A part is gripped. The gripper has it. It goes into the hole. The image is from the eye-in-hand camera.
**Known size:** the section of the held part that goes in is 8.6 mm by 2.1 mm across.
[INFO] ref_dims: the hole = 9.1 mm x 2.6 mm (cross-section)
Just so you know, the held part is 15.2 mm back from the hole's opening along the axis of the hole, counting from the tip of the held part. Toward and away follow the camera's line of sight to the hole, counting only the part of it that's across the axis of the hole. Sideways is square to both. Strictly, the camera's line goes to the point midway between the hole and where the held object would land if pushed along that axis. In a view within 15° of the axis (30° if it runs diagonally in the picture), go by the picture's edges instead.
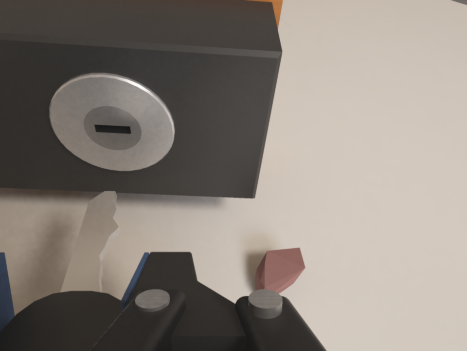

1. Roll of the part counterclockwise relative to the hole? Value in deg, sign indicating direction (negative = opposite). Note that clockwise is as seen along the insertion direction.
4
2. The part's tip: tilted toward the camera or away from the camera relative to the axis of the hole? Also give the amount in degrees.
2° toward
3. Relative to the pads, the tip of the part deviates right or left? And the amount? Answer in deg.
0°
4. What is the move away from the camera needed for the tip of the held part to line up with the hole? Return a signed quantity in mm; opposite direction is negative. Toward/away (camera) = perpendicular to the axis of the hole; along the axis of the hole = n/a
-7
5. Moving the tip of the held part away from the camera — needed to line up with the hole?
No
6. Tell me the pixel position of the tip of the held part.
(110, 193)
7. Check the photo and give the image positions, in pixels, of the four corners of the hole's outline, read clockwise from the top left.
(94, 124), (130, 126), (131, 133), (95, 132)
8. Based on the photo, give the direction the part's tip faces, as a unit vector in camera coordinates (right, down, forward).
[0.00, -0.74, 0.67]
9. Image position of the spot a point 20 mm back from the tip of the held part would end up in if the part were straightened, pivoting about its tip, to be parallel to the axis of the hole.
(90, 266)
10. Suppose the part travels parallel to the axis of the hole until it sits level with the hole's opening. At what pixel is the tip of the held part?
(122, 151)
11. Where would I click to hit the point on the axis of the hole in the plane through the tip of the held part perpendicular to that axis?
(99, 171)
